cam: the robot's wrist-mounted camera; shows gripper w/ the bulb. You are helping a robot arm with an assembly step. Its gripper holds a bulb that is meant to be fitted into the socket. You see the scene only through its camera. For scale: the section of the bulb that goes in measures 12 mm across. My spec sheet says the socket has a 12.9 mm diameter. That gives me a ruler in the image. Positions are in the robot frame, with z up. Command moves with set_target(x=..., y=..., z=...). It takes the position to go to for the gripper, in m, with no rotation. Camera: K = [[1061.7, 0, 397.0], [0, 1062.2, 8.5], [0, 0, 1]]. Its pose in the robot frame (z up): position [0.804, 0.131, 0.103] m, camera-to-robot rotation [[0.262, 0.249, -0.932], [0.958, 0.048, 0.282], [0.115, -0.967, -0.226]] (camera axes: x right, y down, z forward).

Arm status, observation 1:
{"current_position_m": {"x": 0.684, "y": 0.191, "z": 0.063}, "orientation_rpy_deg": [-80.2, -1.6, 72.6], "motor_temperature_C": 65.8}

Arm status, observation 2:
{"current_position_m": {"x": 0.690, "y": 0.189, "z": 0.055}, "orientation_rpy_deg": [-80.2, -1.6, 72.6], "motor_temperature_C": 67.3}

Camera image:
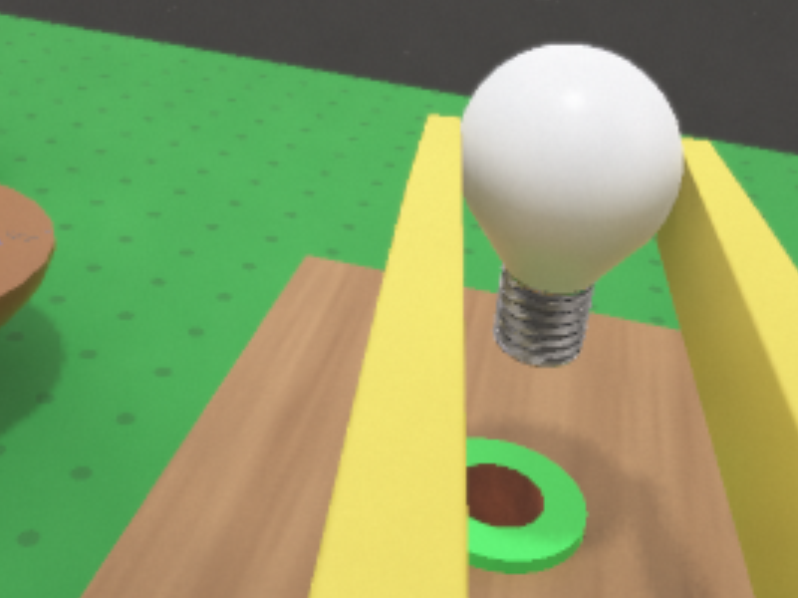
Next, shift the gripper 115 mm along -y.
set_target(x=0.690, y=0.074, z=0.055)
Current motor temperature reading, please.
67.3 C
